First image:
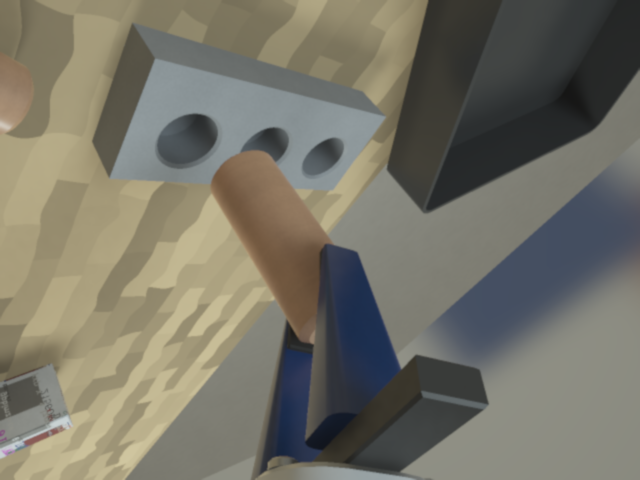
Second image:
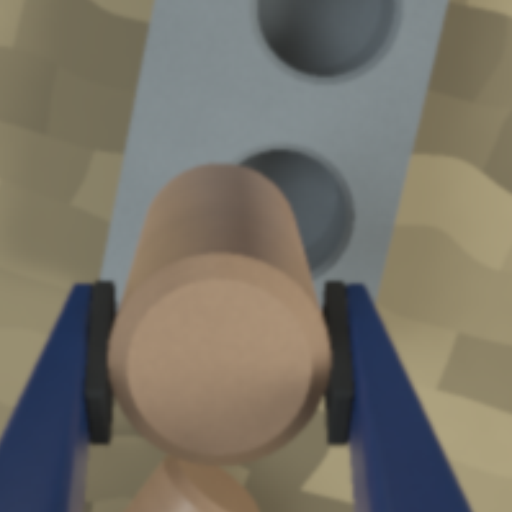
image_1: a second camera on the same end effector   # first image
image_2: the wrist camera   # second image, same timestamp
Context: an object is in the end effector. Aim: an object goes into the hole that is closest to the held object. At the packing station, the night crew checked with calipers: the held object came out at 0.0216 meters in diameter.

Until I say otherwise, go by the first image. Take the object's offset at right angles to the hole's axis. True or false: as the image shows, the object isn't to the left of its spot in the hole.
True
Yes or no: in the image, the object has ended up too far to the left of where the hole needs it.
No
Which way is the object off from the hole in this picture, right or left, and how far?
Right, 8 mm
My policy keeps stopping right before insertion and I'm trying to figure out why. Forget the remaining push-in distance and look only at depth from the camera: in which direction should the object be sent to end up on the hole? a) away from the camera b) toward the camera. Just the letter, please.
a
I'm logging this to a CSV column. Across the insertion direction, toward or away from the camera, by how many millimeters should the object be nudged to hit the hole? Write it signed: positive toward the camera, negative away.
-6
